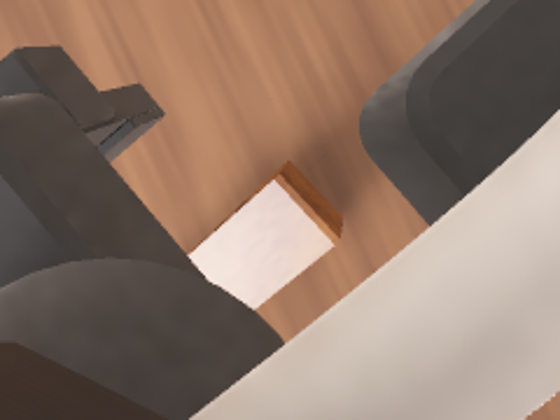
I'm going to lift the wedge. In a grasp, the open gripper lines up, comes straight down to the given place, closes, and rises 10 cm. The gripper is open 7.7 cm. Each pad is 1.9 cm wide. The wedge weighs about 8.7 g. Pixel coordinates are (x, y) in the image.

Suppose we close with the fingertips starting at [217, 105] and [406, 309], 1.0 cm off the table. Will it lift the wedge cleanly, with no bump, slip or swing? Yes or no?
Yes
